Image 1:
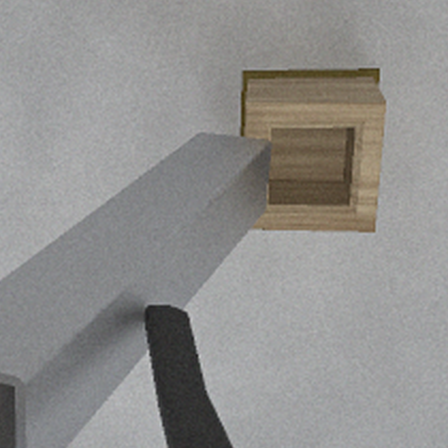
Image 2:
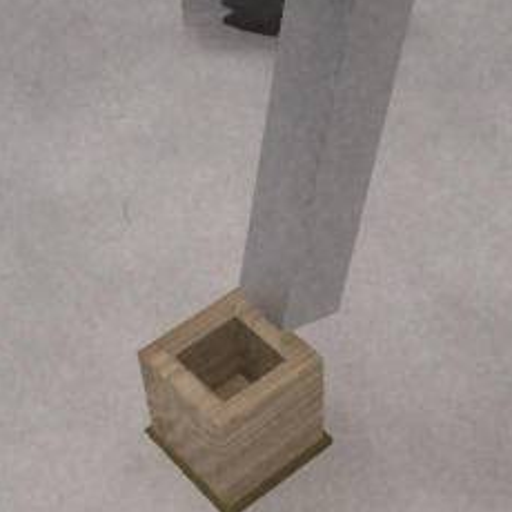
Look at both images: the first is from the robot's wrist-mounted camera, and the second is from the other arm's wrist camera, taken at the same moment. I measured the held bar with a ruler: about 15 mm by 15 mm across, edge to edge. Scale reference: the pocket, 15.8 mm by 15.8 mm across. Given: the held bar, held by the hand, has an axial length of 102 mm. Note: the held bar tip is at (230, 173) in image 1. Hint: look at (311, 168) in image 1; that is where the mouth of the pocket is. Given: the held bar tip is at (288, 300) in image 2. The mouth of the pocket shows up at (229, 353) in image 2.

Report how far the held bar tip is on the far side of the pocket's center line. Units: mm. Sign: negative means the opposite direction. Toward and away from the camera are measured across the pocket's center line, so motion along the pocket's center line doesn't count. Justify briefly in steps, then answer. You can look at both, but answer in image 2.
Image 2: tip at (288, 300), pocket at (229, 353)
Image 1: tip at (230, 173), pocket at (311, 168)
Let g be the gap along the axis, d the offset away from image 2's camera, and s the offset to the right in image 2
s ≈ 12.1 mm
In image 2 it looks 9.3 mm out along the axis: 0.64 g + 0.76 d - 0.03 s = 9.3
In image 1 it looks -15.0 mm across the axis (right is positive): -0.76 d - 0.65 s = -15.0
Solving: g = 4.0 mm, d = 9.4 mm
So: 9.4
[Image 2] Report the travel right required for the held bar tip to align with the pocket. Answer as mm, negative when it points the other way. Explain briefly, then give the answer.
Tip at (288, 300), pocket at (229, 353)
Gap along the axis ≈ 3.9 mm
Pushed straight in, it lands at (288, 314)
Its miss has a component of 61.1 px right
Scale that way ≈ 5.06 px/mm
Offset = 61.1 / 5.06 = 12.1 mm
So: -12.1
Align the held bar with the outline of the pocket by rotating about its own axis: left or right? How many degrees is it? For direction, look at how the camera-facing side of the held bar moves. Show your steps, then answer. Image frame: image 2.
Across its tip, its midline runs from (265, 280) to (312, 322)
Matched to the pocket, that would run from (263, 280) to (314, 321)
So it's rolled about 3° left
So: right, 3°
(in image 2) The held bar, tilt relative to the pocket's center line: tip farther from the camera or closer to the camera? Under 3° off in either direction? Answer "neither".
closer
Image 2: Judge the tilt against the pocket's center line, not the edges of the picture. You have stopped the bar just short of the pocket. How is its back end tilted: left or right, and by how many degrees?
Right, 11°
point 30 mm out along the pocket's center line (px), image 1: (318, 216)
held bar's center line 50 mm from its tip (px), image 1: (138, 259)
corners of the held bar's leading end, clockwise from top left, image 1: (196, 131), (272, 140), (265, 214), (191, 204)
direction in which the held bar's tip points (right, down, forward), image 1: [0.45, -0.37, 0.82]
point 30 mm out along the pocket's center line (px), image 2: (219, 242)
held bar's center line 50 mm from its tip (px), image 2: (335, 66)
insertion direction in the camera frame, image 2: [0.05, 0.64, 0.77]
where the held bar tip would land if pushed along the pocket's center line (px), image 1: (231, 168)
